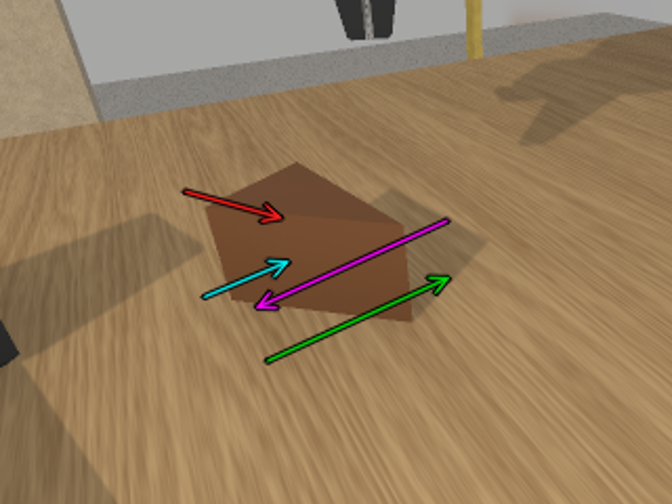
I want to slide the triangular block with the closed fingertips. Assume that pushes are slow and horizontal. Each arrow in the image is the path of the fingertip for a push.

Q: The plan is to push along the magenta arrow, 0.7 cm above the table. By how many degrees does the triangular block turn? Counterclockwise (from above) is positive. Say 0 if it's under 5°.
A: -41

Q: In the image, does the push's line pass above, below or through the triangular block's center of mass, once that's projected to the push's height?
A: Below it

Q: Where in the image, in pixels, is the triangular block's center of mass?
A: (308, 243)

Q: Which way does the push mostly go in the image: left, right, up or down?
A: left
